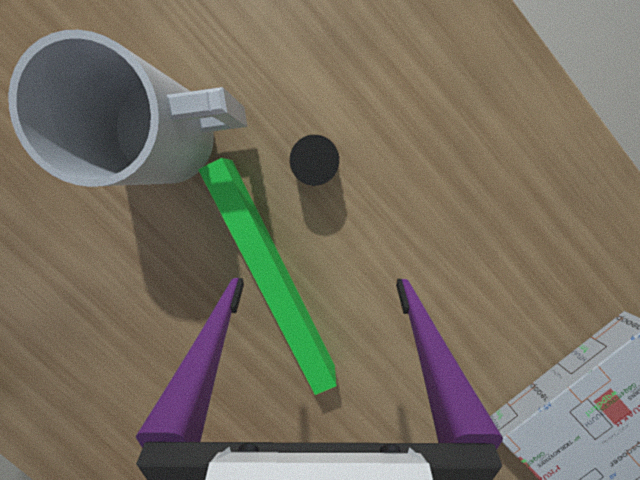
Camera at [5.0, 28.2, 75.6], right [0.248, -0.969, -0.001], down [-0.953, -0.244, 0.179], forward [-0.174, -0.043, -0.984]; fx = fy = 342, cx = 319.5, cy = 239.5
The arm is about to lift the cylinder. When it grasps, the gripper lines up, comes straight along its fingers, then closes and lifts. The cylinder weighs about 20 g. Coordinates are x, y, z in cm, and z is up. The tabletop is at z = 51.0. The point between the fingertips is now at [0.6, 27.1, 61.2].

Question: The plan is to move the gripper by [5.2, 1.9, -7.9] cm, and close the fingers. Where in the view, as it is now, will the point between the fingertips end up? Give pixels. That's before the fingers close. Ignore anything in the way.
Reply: [311, 161]

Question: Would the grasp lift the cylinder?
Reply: Yes.

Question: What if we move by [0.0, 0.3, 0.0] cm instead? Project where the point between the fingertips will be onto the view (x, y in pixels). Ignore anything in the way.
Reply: [313, 279]

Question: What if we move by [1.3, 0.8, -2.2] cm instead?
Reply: [310, 238]

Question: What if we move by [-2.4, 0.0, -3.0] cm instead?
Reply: [309, 305]

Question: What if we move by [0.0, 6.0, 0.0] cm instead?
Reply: [185, 248]

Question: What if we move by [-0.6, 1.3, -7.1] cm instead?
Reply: [298, 253]

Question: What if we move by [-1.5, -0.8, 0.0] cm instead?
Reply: [329, 316]

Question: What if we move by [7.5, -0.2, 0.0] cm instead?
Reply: [372, 108]

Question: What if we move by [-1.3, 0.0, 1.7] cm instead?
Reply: [311, 323]
